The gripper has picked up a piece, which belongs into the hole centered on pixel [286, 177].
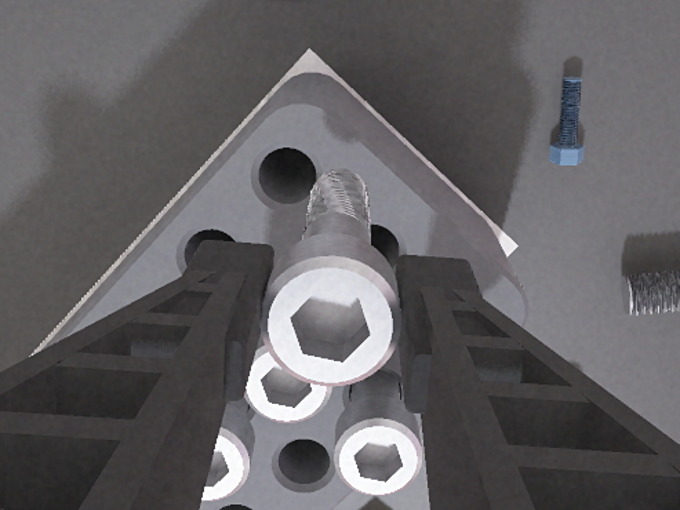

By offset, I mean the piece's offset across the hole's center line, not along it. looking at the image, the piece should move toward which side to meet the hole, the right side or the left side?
the left side

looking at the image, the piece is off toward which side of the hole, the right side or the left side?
the right side
